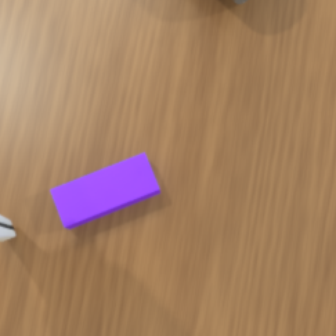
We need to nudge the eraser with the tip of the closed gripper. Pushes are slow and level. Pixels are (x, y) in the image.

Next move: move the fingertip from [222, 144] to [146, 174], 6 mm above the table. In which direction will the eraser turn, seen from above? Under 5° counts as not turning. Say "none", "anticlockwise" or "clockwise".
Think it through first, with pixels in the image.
In the image, it goes mostly left.
The center of mass is at [106, 191].
The push's line passes through the center of mass.
Pushing left, through the center of mass, slides it with almost no turn.
Answer: none
